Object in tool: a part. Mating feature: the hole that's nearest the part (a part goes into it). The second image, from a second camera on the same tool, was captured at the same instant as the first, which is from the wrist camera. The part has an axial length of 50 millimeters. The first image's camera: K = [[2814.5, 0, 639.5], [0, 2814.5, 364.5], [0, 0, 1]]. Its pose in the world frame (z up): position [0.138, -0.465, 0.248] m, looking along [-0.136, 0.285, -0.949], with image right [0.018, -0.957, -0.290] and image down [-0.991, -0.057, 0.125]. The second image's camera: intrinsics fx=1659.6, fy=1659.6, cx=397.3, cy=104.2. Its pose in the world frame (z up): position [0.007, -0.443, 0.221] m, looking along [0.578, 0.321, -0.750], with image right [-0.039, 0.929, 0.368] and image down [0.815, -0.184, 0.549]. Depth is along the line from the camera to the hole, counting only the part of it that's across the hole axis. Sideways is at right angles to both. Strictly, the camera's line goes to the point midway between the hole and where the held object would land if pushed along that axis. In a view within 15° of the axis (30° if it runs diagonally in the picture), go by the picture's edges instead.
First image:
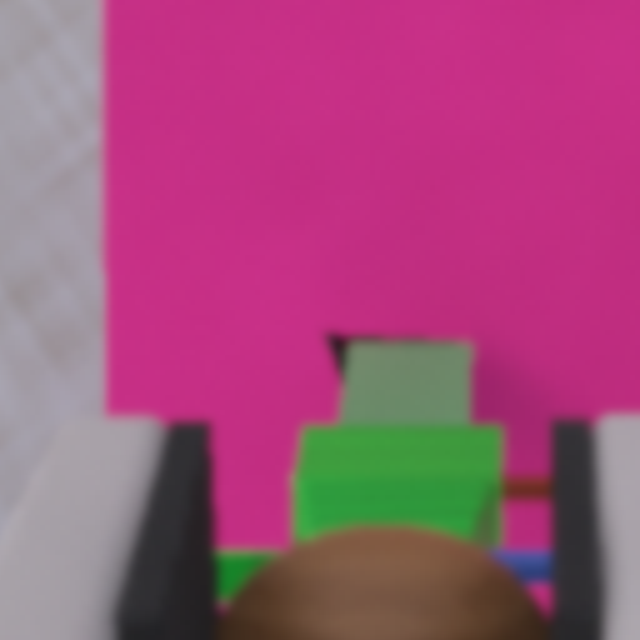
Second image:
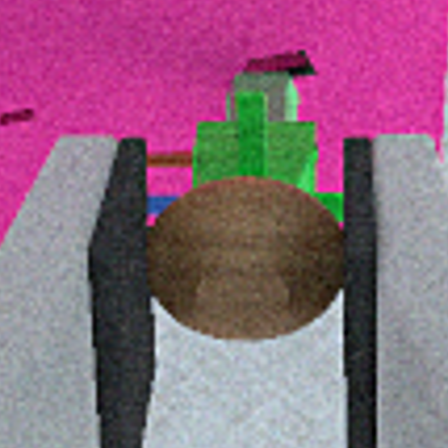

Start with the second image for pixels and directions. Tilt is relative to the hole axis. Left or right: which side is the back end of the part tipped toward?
Left
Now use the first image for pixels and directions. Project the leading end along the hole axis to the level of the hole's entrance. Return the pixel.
x=419, y=356
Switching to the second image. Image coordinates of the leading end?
x=262, y=83
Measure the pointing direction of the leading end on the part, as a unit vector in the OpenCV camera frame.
[-0.04, -0.37, 0.93]
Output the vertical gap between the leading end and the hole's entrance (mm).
1.4 mm
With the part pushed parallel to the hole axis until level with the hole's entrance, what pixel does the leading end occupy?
x=258, y=76
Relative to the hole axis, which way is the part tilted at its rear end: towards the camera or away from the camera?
Towards
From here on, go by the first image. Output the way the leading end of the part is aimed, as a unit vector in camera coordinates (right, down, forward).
[-0.04, -0.37, 0.93]
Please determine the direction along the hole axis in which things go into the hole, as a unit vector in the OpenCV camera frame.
[0.29, -0.12, 0.95]
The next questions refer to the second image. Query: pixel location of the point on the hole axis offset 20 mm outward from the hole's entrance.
x=337, y=171
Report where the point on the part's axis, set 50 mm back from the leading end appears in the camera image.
x=243, y=295
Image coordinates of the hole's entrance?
x=276, y=68
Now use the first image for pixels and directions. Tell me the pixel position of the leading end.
x=411, y=358
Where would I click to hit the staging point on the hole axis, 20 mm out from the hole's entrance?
x=265, y=405
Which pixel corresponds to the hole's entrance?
x=389, y=363
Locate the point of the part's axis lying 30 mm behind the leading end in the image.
x=394, y=553
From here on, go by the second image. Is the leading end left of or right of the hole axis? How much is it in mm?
Left, 2.2 mm
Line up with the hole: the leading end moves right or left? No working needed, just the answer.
Right
